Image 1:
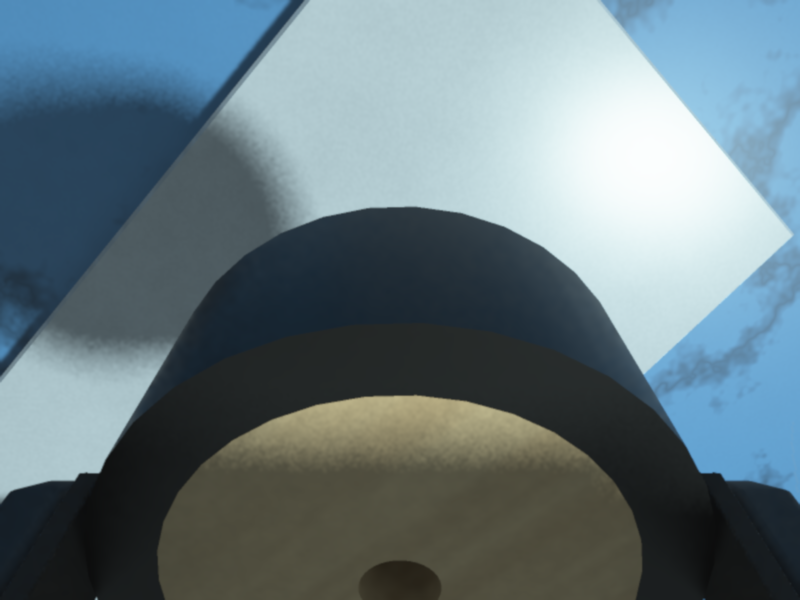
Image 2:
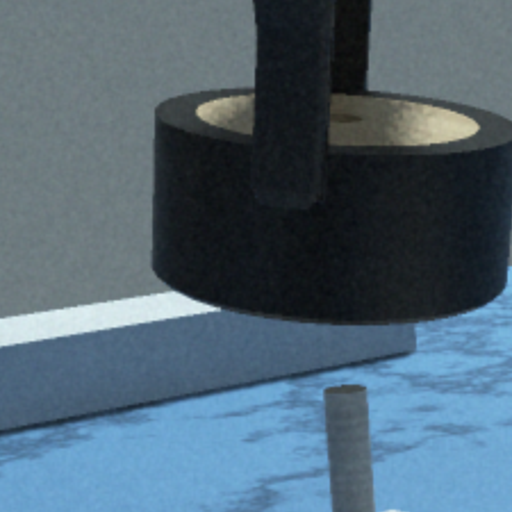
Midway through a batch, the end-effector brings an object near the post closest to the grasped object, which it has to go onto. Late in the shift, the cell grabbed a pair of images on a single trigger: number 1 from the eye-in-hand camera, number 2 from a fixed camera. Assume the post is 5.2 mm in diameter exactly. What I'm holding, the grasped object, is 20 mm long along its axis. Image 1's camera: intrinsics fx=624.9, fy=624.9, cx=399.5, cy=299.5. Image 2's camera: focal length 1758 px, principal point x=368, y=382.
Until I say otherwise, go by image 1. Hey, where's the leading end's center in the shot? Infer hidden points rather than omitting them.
x=399, y=414
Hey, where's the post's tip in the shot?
x=277, y=387
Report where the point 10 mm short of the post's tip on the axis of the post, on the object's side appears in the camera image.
x=270, y=434
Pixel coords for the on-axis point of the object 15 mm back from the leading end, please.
x=399, y=535
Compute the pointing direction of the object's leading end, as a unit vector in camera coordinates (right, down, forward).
[0.00, -0.47, 0.88]
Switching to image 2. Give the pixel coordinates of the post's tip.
x=345, y=389
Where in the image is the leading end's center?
x=329, y=275
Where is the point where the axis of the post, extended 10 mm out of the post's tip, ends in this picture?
x=339, y=306
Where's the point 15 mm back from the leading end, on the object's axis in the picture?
x=335, y=156
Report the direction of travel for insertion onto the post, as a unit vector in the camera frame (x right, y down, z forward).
[0.07, 0.98, 0.20]
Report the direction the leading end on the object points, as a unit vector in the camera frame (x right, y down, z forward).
[-0.06, 0.95, 0.32]
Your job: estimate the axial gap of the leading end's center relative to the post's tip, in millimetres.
11.9 mm
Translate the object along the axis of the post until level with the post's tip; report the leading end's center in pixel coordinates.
x=336, y=368
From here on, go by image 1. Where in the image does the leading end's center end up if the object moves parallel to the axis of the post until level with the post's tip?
x=388, y=362
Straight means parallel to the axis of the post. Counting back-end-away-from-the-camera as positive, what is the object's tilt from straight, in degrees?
8 degrees
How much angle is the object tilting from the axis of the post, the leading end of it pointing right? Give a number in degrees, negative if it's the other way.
6
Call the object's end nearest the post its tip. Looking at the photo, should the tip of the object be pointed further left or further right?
It should be pointed further left.
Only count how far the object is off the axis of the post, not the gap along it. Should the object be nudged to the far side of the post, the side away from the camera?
Yes
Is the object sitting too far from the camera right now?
No
